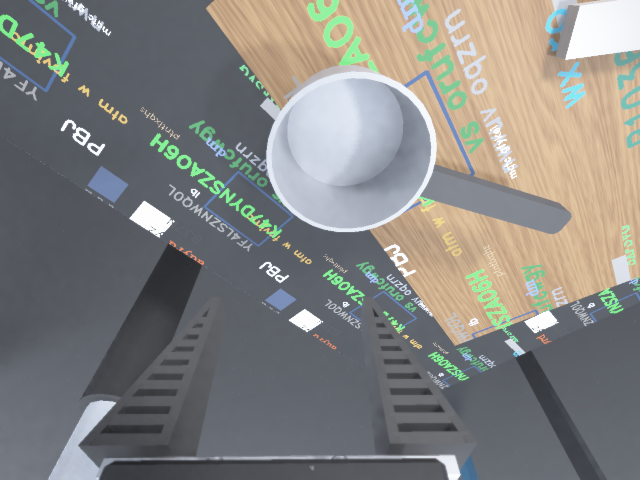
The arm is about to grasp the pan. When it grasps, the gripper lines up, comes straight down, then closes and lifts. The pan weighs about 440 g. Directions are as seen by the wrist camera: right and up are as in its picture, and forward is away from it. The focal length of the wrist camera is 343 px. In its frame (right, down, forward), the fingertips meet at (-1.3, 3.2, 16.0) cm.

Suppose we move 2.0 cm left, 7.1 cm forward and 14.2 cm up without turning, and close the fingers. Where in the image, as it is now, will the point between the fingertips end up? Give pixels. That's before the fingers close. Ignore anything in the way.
(271, 75)

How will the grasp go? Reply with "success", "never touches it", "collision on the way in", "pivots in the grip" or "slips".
collision on the way in
